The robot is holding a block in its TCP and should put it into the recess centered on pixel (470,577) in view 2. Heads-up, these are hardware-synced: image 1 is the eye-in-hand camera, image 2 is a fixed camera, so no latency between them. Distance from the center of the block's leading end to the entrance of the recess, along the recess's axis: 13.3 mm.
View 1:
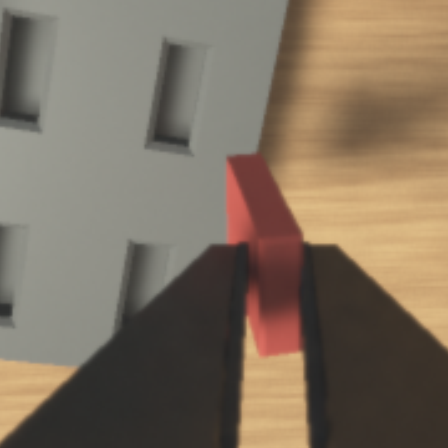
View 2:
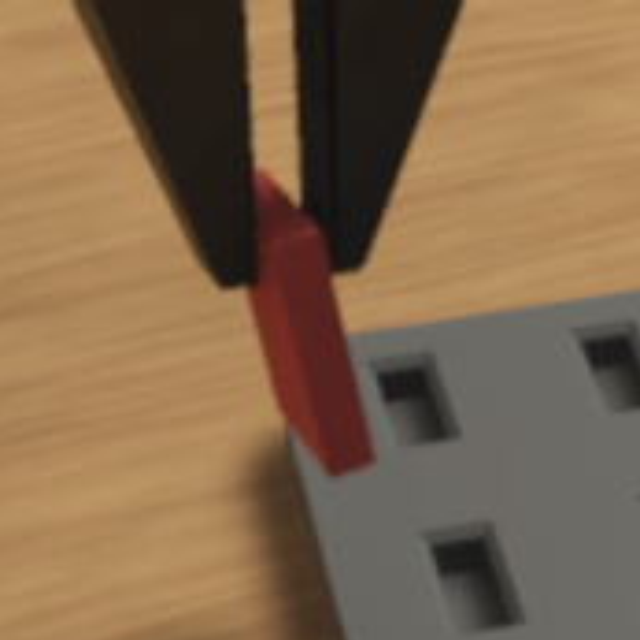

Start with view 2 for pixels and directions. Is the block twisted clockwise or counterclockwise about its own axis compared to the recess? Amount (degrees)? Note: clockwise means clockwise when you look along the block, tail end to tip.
12 degrees counterclockwise

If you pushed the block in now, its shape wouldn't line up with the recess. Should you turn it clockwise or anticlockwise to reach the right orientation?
Turn it clockwise.

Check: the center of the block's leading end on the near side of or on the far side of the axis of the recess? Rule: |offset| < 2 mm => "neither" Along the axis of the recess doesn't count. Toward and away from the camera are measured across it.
Far side

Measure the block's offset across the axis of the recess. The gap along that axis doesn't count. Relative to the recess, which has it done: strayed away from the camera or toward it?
away

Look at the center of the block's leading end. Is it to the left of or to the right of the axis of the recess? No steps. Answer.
Left

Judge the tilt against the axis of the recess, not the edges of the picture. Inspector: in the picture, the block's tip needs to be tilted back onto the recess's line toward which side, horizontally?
Left

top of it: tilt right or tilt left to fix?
right
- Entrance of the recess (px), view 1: (179, 97)
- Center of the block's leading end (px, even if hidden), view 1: (243, 201)
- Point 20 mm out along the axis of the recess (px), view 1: (179, 128)
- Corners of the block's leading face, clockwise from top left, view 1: (229, 157), (256, 155), (256, 243), (230, 245)
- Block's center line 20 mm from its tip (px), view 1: (266, 260)
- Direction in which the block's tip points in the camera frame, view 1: [-0.20, -0.29, 0.94]
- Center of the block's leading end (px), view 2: (327, 439)
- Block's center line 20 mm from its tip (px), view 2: (288, 288)
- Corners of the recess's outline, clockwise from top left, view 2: (427, 536), (482, 527), (514, 618), (456, 629)
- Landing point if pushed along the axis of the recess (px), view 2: (341, 533)
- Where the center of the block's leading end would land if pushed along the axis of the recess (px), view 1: (237, 174)

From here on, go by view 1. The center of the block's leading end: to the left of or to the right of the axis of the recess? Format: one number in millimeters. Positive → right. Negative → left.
8.6

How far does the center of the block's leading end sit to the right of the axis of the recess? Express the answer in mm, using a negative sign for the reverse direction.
8.6
